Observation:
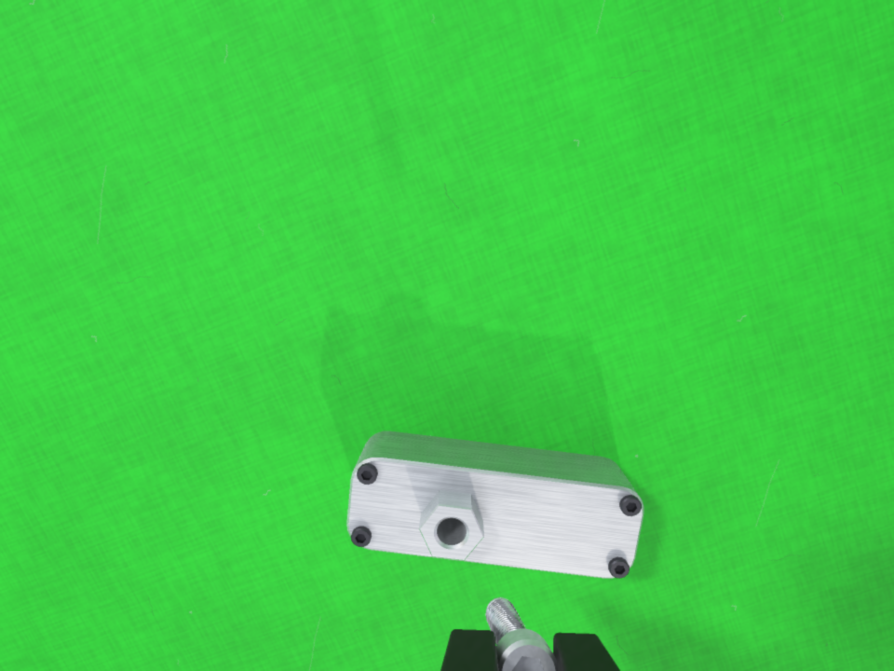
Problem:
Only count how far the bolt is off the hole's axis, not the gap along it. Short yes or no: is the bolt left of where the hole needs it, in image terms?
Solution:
No
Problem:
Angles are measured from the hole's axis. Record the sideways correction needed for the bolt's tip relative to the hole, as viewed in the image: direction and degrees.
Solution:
Right, 6°
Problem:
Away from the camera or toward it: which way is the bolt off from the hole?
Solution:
away
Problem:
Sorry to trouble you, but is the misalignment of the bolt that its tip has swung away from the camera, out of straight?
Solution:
Yes
